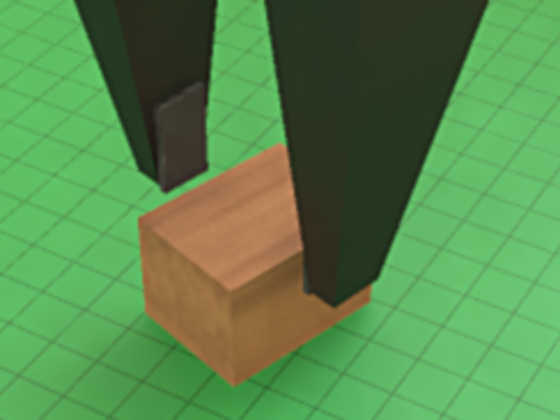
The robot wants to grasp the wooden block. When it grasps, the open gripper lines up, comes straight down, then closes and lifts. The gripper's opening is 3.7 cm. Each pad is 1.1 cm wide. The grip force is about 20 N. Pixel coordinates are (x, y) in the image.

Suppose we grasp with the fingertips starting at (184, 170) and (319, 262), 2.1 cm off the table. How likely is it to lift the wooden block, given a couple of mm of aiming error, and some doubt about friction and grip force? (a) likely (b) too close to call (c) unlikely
b
